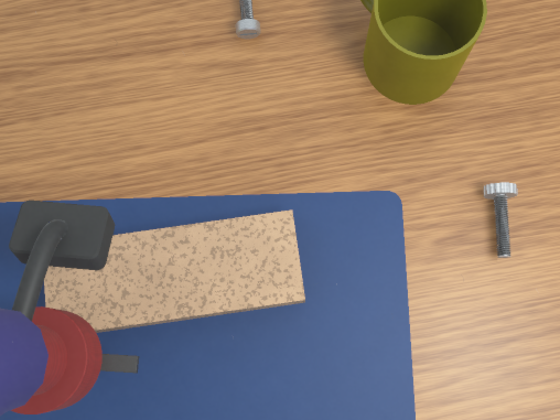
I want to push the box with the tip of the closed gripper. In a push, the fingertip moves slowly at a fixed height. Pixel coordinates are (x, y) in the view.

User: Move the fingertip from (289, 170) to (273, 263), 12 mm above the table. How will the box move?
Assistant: It slides, and turns clockwise by about 20° (seen from above).
